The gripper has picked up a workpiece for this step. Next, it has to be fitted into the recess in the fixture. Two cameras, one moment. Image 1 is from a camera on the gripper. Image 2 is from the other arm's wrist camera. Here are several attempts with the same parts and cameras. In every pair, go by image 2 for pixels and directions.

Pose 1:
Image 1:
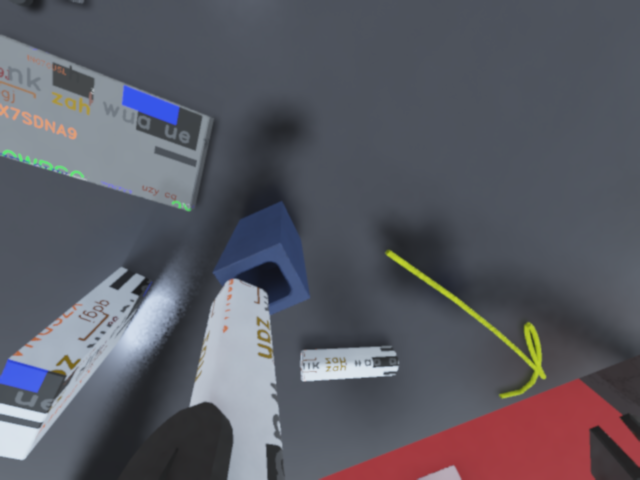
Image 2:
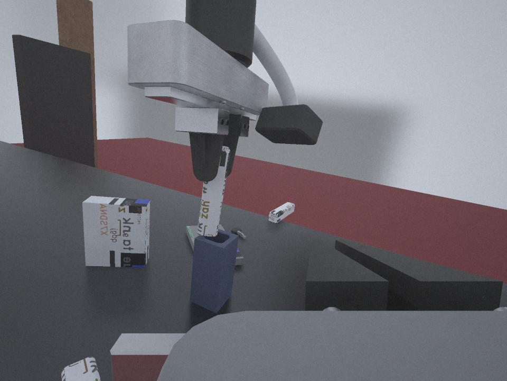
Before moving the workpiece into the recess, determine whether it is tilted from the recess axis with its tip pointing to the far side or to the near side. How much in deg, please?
far side, 6 degrees

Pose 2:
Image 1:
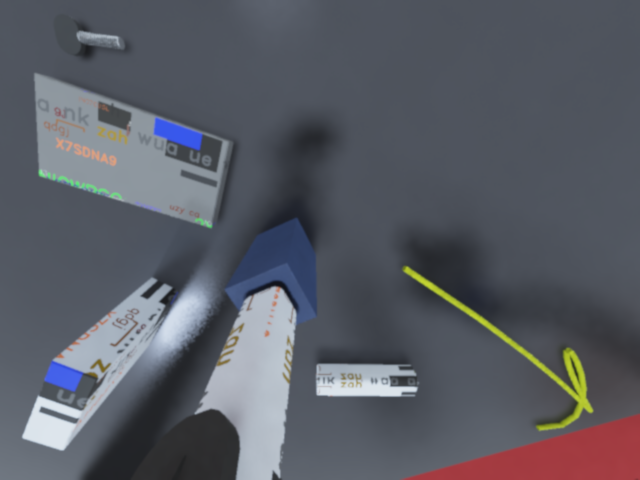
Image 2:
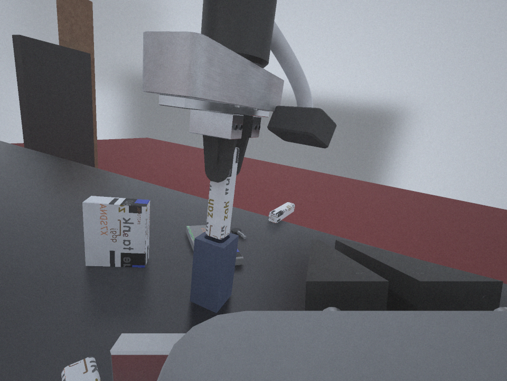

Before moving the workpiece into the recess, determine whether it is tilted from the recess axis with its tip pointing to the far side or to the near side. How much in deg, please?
0 degrees

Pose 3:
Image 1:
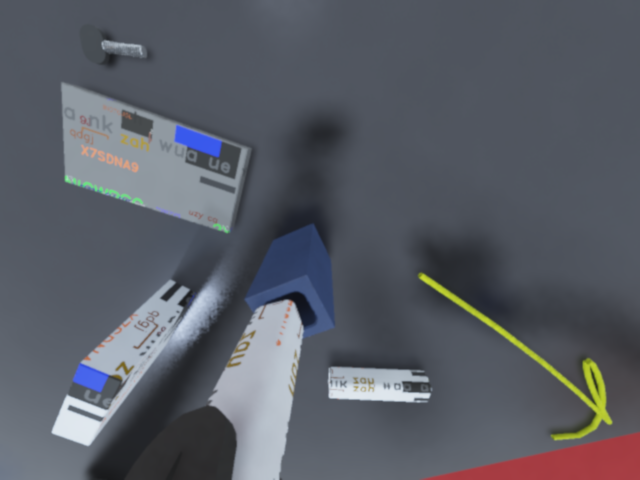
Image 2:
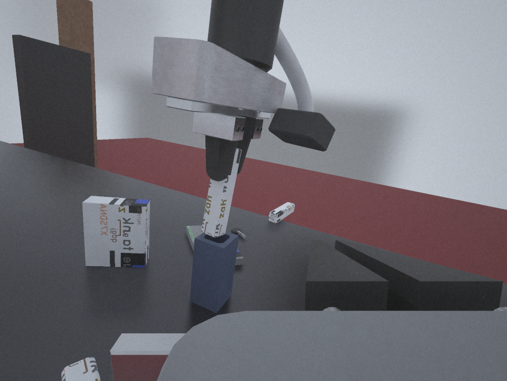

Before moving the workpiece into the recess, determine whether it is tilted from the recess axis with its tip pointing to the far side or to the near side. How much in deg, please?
near side, 5 degrees
